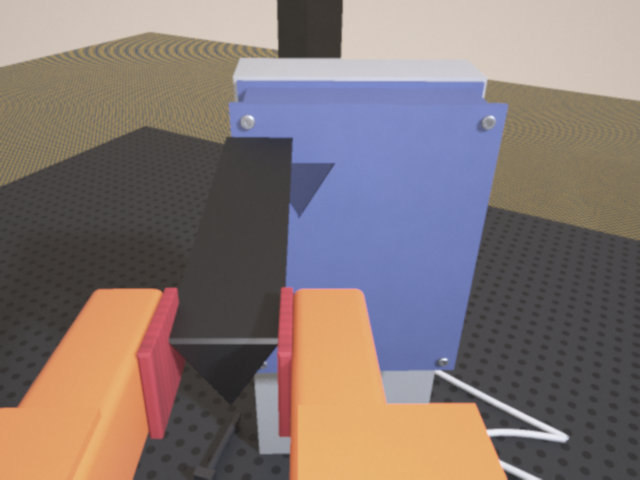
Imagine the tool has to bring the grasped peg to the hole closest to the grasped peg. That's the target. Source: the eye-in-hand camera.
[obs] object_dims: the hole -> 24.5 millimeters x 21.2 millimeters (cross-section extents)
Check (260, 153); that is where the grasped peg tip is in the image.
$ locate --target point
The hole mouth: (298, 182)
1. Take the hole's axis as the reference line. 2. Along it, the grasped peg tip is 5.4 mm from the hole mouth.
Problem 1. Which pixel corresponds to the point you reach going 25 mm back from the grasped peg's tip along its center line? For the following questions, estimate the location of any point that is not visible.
(254, 192)
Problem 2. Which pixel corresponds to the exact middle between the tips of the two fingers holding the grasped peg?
(231, 325)
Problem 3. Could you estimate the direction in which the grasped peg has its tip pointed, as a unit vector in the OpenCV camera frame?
[-0.02, -0.56, 0.83]
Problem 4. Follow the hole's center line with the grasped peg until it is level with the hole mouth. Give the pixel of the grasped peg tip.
(261, 147)
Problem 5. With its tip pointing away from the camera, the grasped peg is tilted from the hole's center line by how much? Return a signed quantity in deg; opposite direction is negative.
-2.0
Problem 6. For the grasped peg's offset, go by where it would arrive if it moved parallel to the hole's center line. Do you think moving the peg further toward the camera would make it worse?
Yes
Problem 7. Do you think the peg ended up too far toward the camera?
Yes
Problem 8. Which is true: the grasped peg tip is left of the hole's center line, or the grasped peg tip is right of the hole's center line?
Left
